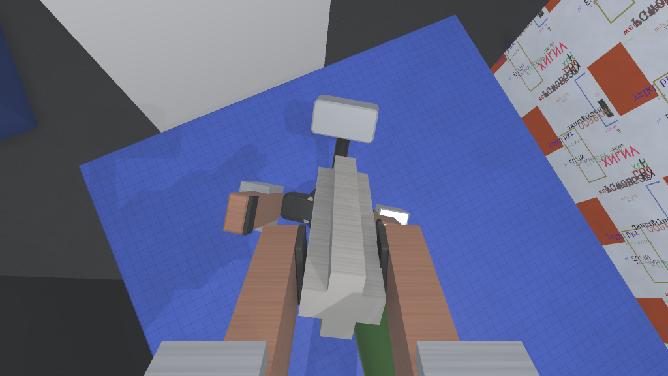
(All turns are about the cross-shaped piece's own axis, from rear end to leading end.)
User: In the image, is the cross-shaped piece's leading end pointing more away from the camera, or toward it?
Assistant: away
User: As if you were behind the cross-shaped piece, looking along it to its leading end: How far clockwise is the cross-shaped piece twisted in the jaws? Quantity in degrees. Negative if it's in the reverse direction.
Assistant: 9
